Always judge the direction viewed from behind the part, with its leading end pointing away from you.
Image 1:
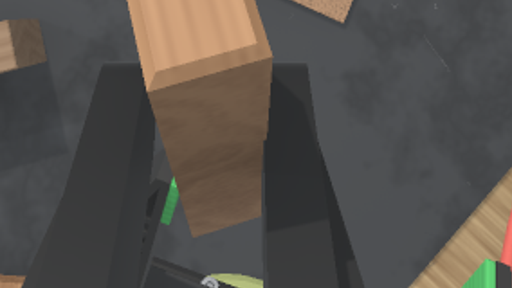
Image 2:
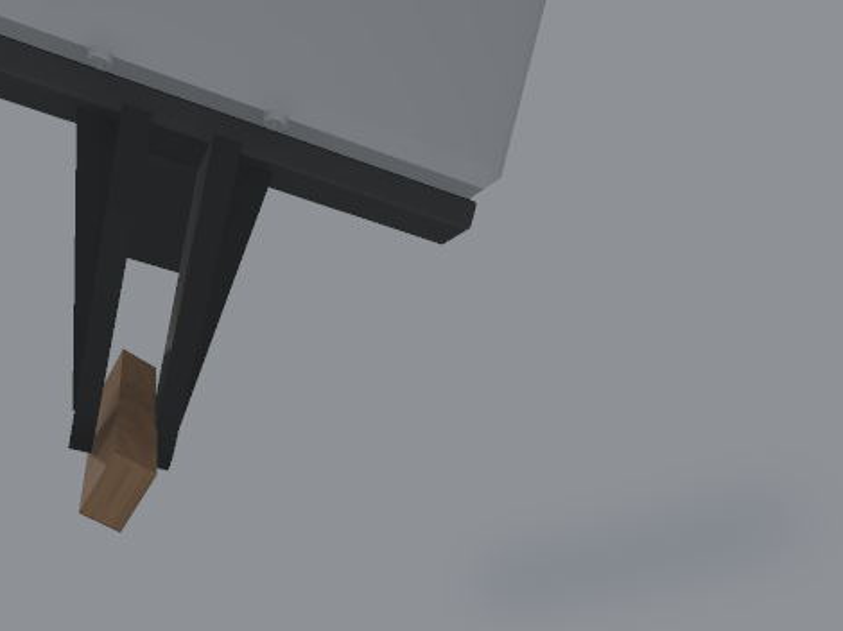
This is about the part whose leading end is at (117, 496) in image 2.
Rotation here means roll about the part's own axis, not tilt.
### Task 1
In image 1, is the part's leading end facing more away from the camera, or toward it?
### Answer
away
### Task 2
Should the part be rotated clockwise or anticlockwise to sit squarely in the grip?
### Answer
clockwise
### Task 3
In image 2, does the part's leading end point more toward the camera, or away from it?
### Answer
toward
